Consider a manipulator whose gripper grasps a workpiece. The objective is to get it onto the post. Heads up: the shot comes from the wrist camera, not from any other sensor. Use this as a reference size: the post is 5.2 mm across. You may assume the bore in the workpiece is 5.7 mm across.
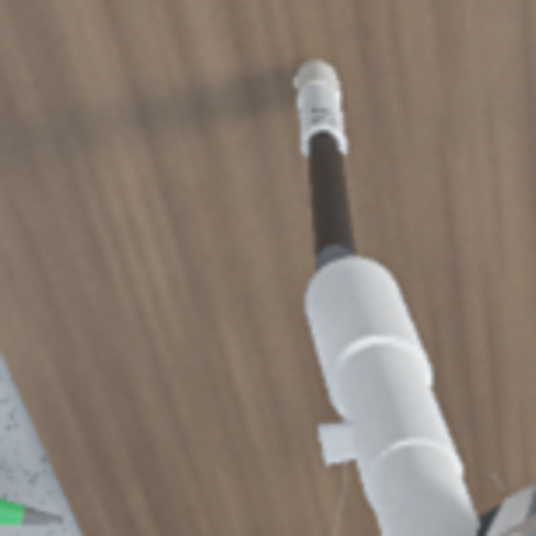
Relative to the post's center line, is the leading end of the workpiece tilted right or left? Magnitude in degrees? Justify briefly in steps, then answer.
Leading end at (352, 301)
30 mm back along its center line: (405, 455)
If it were straight, that would be at (372, 463)
The difference has a component of 33.2 px right
At about 11.48 px/mm, that's 33.2 / 11.48 = 2.9 mm
Its rear end leans asin(2.9 / 30) = 6° that way, so its leading end points left
So: Left, 6°
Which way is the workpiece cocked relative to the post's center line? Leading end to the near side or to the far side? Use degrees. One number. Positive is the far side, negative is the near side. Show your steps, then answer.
Leading end at (352, 301)
30 mm back along its center line: (405, 455)
If it were straight, that would be at (372, 463)
The difference has a component of 3.9 px to the near side
At about 9.47 px/mm, that's 3.9 / 9.47 = 0.4 mm
Its rear end leans asin(0.4 / 30) = 1° that way, so its leading end points to the far side
So: 1
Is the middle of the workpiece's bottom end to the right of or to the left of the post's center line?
Right
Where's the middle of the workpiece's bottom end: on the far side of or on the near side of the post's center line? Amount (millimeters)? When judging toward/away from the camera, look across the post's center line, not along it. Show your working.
Leading end at (352, 301), post at (337, 266)
Gap along the axis ≈ 19.7 mm
Pushed straight on, it lands at (342, 222)
Its miss has a component of 42.8 px to the near side
Scale that way ≈ 8.0 px/mm
Offset = 42.8 / 8.0 = 5.4 mm
So: Near side, 5.4 mm
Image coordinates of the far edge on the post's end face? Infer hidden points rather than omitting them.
(339, 286)
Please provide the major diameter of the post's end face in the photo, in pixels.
43 px
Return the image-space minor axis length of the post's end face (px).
40 px
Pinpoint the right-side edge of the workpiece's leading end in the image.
(397, 295)
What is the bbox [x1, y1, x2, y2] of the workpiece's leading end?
[305, 256, 397, 343]
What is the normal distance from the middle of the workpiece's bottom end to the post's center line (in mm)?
5.5 mm
